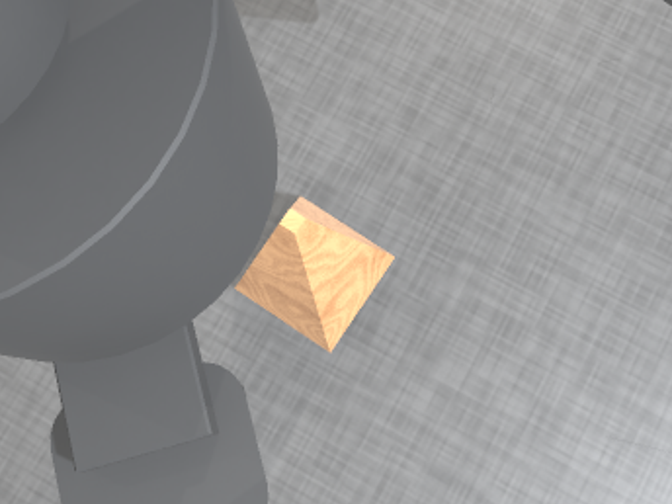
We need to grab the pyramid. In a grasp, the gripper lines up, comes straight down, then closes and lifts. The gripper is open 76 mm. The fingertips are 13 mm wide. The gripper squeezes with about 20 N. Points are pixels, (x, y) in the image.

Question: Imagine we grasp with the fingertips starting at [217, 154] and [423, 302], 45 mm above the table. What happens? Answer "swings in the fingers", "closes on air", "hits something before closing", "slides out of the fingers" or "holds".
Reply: holds
